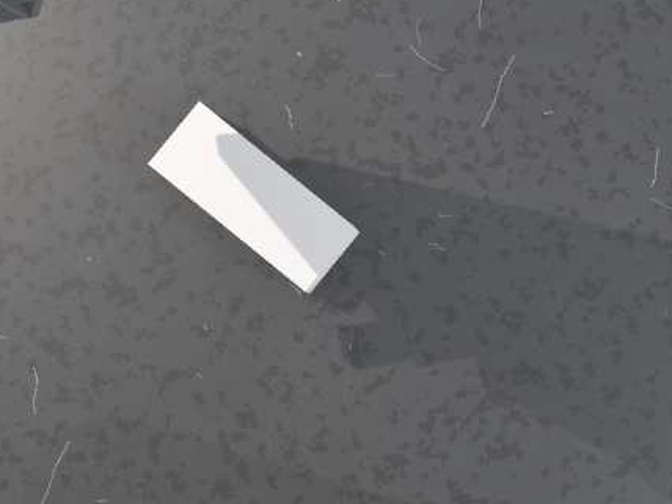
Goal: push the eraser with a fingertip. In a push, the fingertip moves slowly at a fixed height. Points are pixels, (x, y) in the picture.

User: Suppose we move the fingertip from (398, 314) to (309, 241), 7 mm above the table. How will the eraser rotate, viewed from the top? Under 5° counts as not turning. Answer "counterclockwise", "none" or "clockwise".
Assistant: none
